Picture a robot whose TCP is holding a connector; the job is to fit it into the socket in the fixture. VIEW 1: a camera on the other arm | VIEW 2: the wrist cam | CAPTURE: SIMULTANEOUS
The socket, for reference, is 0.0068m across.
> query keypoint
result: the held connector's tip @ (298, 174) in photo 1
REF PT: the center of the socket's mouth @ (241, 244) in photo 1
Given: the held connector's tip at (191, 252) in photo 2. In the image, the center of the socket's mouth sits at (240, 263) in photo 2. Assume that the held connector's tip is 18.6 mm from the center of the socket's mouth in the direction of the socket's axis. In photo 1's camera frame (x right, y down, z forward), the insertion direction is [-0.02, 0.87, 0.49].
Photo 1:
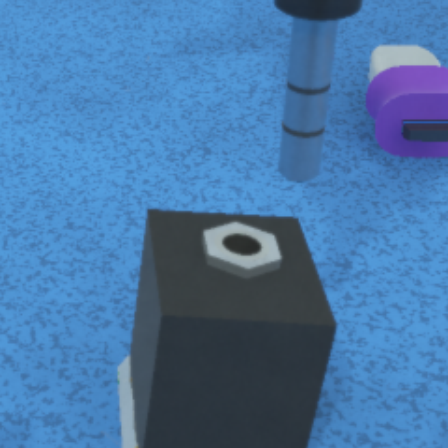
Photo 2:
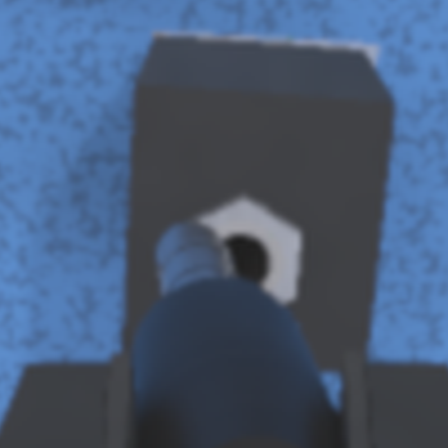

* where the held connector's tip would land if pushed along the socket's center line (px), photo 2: (197, 198)
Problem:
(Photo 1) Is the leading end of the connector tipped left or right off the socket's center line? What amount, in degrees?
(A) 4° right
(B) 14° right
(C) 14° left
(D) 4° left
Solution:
A
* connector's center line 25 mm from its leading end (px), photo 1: (313, 33)
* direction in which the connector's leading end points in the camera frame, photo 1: [0.08, 0.84, 0.54]
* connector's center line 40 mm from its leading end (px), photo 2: (231, 411)
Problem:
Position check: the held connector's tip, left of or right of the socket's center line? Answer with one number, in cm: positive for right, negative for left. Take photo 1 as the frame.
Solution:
0.67
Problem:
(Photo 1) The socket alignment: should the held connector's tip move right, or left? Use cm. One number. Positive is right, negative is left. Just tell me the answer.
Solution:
-0.67
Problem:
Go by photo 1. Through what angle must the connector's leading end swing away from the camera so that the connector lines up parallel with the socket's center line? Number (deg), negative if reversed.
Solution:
-5
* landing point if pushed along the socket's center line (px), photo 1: (278, 269)
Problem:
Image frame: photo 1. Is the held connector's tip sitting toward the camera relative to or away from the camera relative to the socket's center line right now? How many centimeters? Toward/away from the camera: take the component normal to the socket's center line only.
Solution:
toward, 0.53 cm
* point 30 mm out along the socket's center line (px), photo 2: (241, 373)
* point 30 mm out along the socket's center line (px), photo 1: (269, 90)
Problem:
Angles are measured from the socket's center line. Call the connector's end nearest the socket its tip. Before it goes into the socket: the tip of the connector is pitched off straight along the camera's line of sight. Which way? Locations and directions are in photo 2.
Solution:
Away from the lens
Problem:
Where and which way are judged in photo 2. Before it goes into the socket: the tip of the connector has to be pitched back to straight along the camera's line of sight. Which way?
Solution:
Toward the lens
